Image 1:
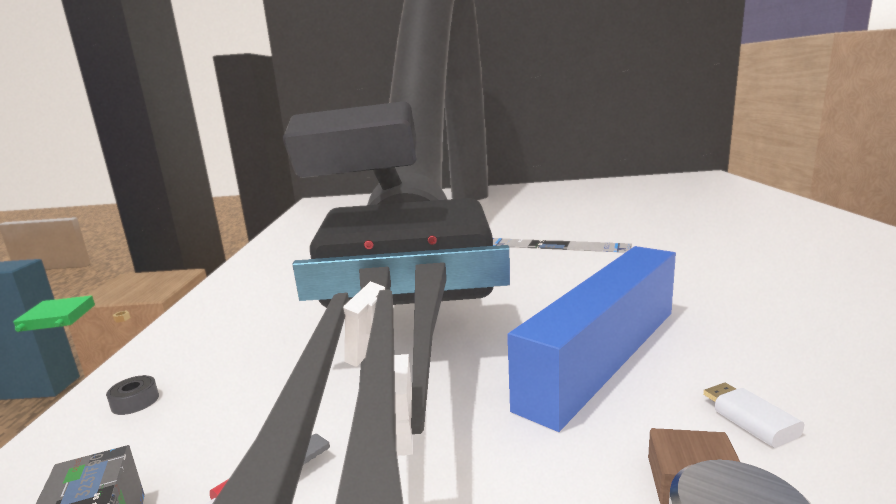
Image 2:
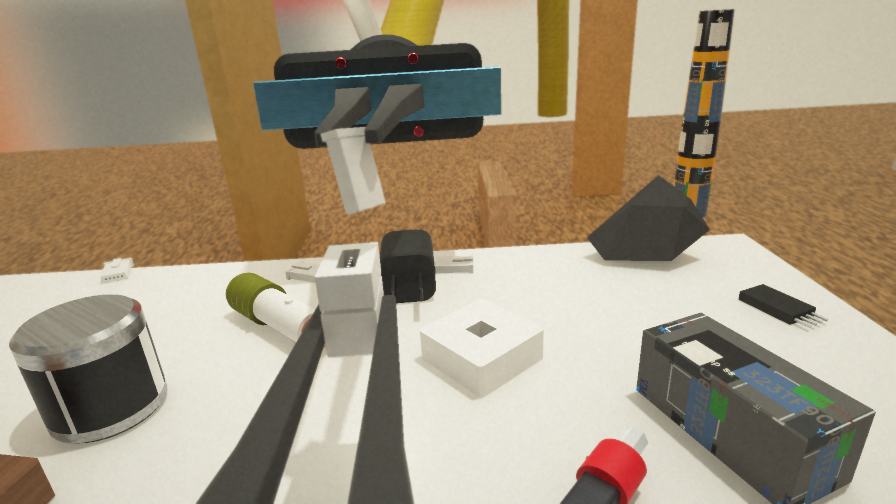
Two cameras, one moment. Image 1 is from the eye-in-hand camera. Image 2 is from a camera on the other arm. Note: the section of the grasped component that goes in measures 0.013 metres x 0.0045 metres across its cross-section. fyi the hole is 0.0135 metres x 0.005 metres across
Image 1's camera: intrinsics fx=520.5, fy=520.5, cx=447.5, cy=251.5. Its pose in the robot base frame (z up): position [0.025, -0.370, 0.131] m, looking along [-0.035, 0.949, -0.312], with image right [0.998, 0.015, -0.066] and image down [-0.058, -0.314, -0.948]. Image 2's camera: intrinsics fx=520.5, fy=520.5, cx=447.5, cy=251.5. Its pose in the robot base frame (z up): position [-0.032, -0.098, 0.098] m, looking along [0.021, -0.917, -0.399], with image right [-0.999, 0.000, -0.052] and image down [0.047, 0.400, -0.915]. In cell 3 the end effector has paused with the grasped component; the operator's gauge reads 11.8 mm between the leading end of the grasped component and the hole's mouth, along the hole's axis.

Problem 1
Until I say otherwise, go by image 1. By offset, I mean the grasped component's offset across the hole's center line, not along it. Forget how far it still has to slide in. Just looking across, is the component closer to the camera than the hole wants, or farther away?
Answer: closer
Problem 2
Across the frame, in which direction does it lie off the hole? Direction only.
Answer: left
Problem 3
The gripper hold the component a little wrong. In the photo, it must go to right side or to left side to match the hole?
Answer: Right side
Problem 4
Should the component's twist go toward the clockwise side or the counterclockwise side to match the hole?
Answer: counterclockwise
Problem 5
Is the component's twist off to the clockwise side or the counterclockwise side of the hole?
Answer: clockwise
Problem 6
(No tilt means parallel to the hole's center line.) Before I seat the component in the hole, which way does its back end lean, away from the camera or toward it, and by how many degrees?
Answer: Toward the camera, by 13 degrees.
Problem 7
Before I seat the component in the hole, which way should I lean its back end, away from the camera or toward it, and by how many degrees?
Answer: Away from the camera, by 13 degrees.
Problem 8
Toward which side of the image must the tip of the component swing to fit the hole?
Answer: Right
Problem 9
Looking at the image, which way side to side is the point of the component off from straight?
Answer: Left
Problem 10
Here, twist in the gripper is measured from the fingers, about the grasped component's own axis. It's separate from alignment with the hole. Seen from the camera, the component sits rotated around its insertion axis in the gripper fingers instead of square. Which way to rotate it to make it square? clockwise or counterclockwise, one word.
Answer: counterclockwise
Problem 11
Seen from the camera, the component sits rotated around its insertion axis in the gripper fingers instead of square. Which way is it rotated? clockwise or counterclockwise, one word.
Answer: clockwise
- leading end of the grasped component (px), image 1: [362, 351]
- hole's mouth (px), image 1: [385, 374]
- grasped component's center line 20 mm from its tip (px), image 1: [364, 299]
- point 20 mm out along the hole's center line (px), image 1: [379, 319]
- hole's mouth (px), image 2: [348, 258]
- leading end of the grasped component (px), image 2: [366, 208]
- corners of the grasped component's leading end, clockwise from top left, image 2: [345, 214], [372, 206], [386, 203], [359, 211]
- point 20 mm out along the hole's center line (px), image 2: [338, 184]
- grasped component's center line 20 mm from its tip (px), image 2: [346, 133]
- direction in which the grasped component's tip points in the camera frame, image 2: [0.24, 0.96, 0.16]
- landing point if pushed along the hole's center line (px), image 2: [371, 250]
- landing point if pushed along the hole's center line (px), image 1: [366, 384]
